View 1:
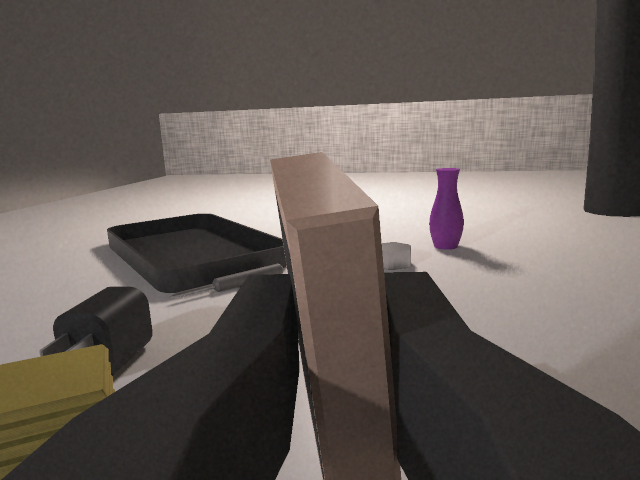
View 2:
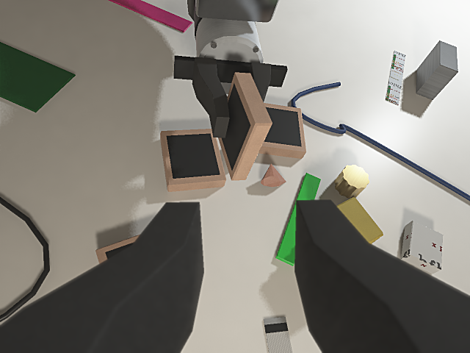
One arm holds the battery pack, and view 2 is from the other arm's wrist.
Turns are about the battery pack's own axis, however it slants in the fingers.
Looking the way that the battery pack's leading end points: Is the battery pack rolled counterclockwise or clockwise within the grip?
counterclockwise
